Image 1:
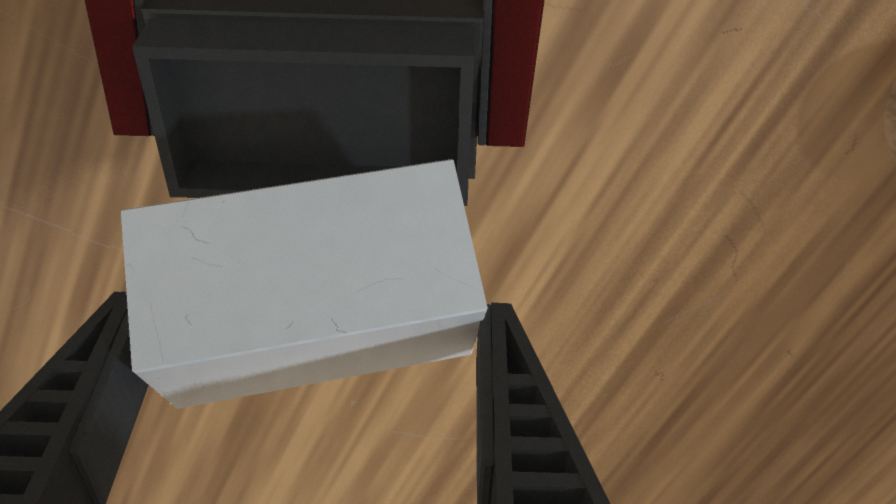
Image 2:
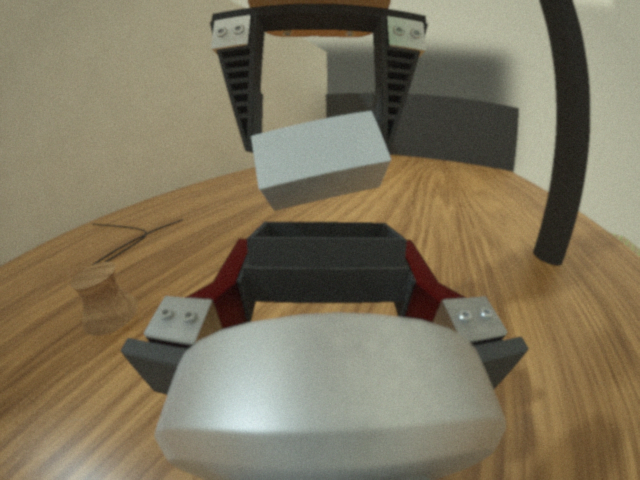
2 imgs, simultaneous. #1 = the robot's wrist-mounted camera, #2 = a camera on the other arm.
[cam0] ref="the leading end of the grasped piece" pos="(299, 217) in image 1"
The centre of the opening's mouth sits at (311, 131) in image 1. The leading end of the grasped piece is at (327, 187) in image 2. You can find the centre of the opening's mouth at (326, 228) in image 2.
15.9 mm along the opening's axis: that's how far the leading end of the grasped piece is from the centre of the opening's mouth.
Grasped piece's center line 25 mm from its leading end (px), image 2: (313, 138)
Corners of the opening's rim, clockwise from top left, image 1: (148, 58), (460, 67), (456, 196), (179, 188)

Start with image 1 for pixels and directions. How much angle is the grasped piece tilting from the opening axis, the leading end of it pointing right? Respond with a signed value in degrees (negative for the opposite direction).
-20

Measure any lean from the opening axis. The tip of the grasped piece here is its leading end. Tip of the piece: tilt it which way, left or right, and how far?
20° to the right
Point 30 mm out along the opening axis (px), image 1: (282, 245)
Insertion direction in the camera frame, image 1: [0.02, -0.66, 0.75]
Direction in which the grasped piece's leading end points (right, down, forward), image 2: [0.22, 0.95, -0.21]
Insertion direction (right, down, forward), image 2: [-0.01, 0.97, 0.26]

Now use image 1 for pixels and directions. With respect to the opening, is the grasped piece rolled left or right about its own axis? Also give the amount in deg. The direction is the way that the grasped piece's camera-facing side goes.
0°
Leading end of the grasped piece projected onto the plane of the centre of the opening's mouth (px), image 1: (312, 160)

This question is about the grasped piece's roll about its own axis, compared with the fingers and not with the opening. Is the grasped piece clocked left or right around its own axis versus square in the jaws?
Right

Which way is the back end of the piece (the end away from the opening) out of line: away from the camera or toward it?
Away from the camera

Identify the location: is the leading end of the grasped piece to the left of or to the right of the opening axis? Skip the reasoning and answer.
Right

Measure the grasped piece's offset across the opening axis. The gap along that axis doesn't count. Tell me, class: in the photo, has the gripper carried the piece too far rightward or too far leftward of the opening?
It has carried it too far rightward.

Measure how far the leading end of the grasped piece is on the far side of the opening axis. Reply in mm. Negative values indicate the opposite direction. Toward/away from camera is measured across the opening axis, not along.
6.1

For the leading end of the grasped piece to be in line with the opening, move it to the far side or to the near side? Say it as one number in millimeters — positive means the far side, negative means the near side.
-6.1
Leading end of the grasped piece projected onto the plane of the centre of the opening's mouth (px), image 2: (326, 225)
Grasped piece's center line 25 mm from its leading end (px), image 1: (321, 362)
